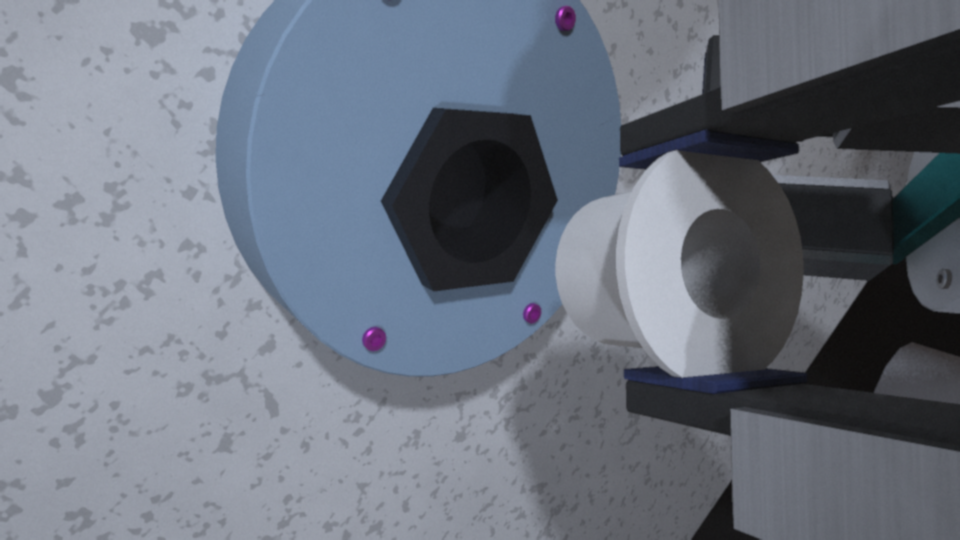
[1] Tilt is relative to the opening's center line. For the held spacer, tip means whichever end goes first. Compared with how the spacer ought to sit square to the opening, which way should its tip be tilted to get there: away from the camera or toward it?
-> Toward it
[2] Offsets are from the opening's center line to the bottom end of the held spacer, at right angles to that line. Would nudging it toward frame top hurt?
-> No
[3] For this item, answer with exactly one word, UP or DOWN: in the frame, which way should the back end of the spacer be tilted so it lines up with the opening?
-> DOWN
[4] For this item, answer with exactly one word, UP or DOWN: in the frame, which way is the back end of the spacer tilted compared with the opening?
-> UP
